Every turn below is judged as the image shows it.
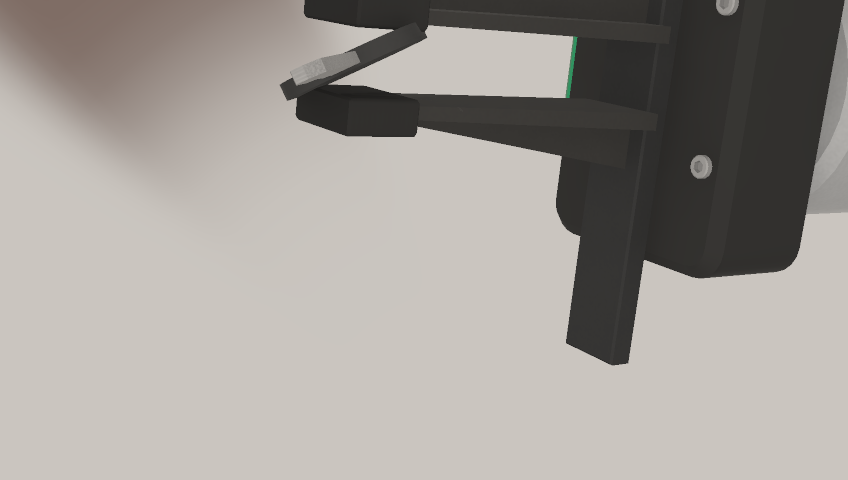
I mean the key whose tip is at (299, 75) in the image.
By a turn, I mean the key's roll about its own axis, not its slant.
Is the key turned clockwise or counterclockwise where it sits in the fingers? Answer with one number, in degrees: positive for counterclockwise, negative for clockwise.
31
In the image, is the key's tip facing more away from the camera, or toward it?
Toward
